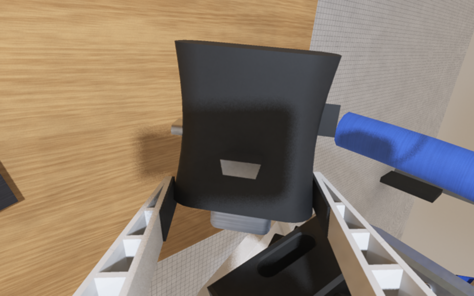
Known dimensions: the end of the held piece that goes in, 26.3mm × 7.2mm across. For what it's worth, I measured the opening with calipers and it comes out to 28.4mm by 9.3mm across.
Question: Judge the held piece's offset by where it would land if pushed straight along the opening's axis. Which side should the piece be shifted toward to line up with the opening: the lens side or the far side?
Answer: the lens side
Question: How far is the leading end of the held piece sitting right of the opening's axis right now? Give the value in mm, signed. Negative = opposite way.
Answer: -16.9
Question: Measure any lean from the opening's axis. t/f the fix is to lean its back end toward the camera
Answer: true
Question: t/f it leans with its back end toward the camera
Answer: false
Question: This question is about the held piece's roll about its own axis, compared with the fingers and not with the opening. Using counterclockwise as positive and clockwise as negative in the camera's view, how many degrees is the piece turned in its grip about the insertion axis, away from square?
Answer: -10°
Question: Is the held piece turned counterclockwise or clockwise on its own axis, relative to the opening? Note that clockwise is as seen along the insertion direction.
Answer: Clockwise
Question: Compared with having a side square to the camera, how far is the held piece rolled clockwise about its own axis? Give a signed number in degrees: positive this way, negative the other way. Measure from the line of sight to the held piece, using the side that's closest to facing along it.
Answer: 5
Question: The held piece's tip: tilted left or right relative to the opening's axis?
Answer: Left
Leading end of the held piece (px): (239, 227)
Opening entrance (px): (286, 253)
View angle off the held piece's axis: 56 degrees
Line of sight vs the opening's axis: 42 degrees
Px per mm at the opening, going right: 2.4
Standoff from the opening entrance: 7.2 mm
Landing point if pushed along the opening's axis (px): (242, 238)
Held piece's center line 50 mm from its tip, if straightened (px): (212, 125)
